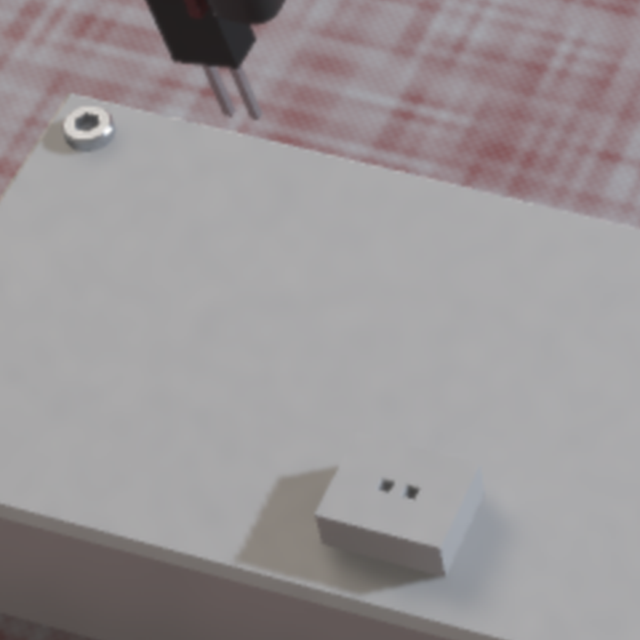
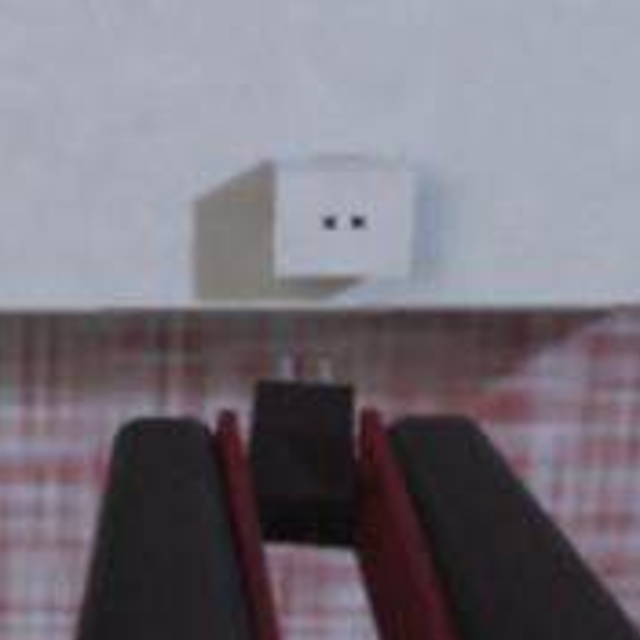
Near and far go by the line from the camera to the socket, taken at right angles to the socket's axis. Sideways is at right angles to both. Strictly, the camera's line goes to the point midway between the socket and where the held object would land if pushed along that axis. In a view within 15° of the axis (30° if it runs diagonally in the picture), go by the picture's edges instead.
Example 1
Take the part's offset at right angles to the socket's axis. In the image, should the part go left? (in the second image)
No

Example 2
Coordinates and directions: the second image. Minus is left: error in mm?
-7.3 mm

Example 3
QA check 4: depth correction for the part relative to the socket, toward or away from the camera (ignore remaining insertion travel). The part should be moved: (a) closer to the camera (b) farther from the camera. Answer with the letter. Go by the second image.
b

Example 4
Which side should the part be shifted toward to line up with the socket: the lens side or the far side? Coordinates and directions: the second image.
the far side

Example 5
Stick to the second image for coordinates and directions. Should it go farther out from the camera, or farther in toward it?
Farther out from the camera, 8.4 mm.

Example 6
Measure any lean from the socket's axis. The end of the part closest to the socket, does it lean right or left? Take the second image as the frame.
It leans right.

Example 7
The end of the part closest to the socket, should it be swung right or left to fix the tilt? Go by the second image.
It should be swung left.

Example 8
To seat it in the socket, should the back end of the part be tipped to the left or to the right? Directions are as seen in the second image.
right
